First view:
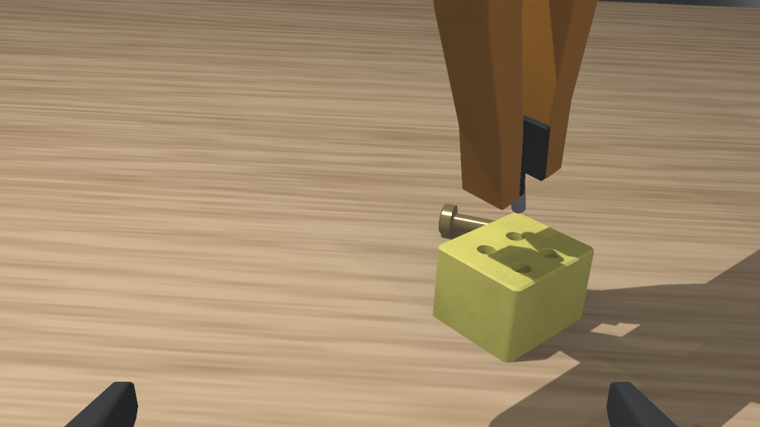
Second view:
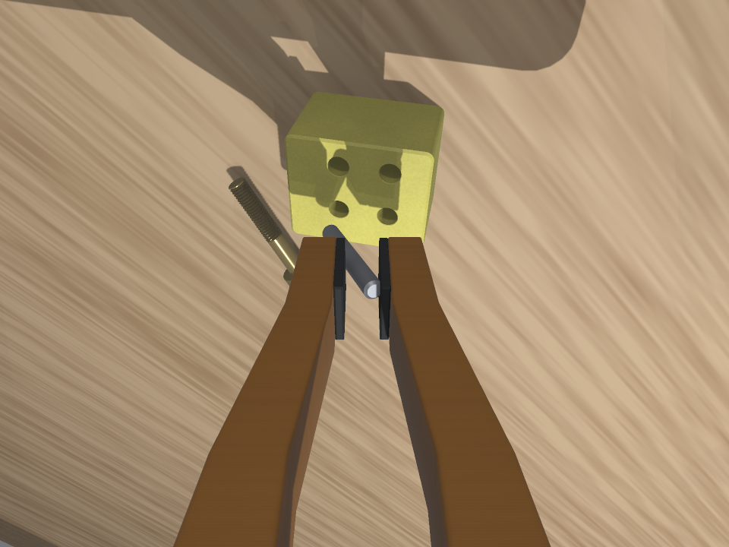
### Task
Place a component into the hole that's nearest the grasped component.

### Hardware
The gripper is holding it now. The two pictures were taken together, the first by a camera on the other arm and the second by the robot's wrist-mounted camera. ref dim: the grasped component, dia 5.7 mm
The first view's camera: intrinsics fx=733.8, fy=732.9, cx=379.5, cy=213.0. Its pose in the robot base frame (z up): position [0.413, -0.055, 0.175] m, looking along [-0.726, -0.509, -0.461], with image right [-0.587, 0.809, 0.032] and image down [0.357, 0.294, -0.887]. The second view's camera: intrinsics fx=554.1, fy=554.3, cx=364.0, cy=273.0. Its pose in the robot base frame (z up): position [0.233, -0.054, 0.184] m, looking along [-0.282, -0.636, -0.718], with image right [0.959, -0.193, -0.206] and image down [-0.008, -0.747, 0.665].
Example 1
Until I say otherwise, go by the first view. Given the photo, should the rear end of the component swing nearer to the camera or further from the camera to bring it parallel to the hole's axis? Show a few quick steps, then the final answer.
If it were straight, the component would be seen about 64° from end-on
It's seen about 30° from end-on
Its rear end leans 64 - 30 = 34° nearer to the camera, so its tip points further from the camera
Answer: further

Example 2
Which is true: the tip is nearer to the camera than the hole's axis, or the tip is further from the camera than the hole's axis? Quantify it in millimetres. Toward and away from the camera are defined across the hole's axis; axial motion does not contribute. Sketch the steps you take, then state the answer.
The first view: tip at (518, 208), hole at (515, 236)
The second view: tip at (329, 231), hole at (338, 209)
Let g be the gap along the axis, d the offset away from the first view's camera, and s the offset to the right in the first view
s ≈ -0.1 mm
In the first view it looks 11.0 mm out along the axis: 0.88 g + 0.47 d = 11.0
In the second view it looks 0.2 mm across the axis (right is positive): -0.58 d - 0.81 s = 0.2
Solving: g = 12.6 mm, d = -0.2 mm
Answer: nearer, 0.2 mm
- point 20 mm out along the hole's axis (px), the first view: (521, 191)
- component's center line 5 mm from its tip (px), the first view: (518, 201)
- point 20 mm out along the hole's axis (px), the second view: (323, 245)
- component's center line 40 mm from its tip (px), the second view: (371, 286)
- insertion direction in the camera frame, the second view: [0.21, -0.66, 0.72]
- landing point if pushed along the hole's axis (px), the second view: (339, 209)
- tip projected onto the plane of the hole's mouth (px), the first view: (514, 236)
